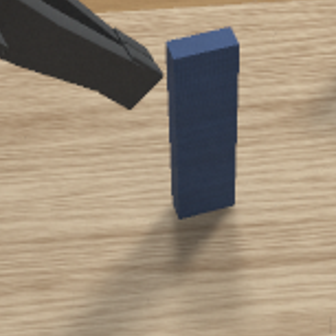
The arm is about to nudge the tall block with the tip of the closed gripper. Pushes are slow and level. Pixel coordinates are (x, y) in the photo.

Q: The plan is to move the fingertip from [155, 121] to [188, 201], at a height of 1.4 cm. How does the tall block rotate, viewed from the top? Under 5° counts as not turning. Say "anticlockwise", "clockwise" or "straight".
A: anticlockwise
